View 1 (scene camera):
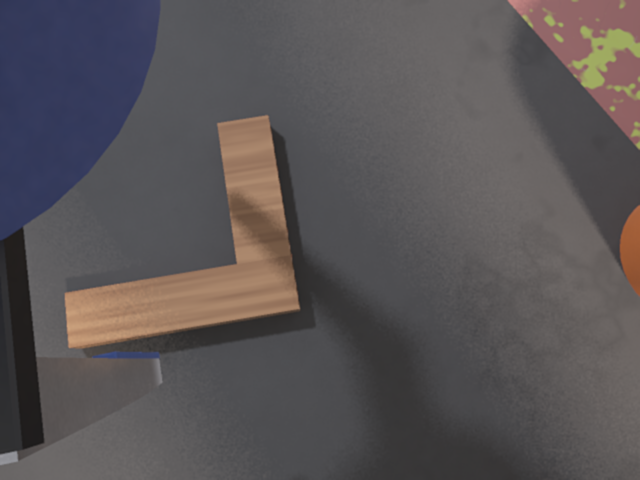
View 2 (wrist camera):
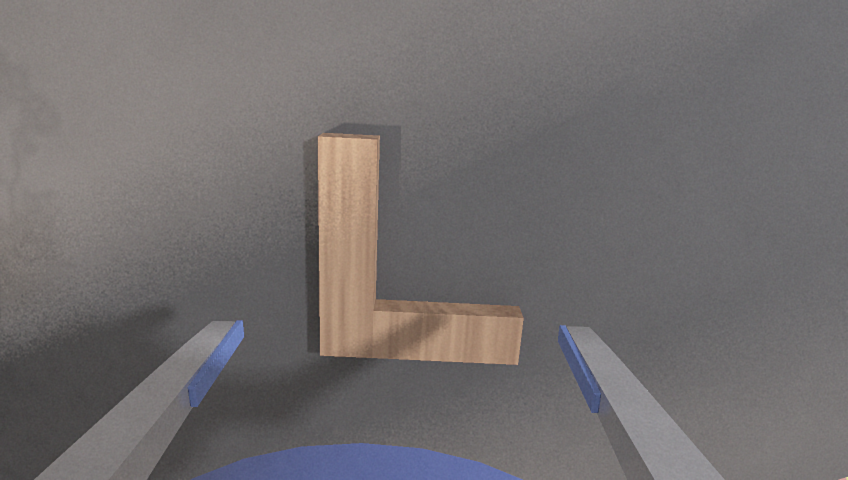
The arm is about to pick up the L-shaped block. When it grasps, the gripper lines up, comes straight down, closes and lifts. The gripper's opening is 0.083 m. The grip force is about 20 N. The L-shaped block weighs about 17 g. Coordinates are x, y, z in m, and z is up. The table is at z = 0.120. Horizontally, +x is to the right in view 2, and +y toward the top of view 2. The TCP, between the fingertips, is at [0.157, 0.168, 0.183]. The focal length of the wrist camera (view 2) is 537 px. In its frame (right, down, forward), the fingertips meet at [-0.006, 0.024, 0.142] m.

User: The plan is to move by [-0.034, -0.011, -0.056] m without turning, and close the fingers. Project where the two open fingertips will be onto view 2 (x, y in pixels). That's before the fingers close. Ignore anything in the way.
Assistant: [203, 282] and [428, 286]

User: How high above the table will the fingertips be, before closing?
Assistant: 0.007 m

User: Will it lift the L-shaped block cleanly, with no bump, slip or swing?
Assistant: Yes.

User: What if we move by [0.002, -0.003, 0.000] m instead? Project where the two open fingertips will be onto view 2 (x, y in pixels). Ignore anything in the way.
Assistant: [250, 337] and [563, 341]

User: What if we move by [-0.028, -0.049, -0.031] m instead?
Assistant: [205, 413] and [445, 416]

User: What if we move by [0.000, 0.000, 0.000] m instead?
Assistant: [243, 327] and [558, 332]
